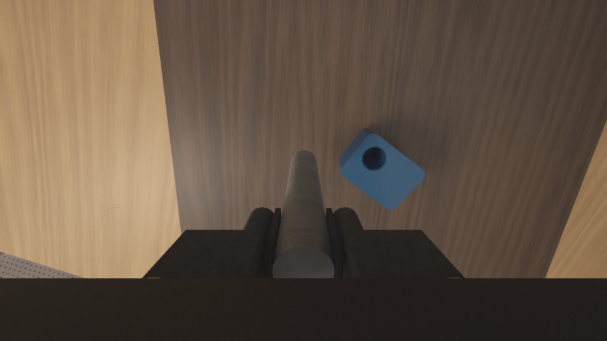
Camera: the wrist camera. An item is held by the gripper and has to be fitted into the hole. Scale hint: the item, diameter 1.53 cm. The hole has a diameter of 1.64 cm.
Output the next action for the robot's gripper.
Swing the item's tail end 6.1° to the left and 3.2° toward the top of the picture, pivoting on its tip. Move the item 48 mm to the right and 4 mm toward the bottom of the picture. Then push it straight in.

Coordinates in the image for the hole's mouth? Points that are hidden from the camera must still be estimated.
(374, 158)

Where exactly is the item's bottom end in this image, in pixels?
(303, 162)

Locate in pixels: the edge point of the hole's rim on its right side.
(386, 159)

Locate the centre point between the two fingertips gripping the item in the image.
(303, 221)

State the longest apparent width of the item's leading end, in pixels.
25 px

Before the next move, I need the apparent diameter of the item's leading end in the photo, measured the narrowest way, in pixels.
24 px

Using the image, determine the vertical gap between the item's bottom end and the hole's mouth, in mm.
33 mm

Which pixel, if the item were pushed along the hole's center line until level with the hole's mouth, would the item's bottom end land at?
(308, 151)

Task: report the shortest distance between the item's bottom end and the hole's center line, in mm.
48 mm
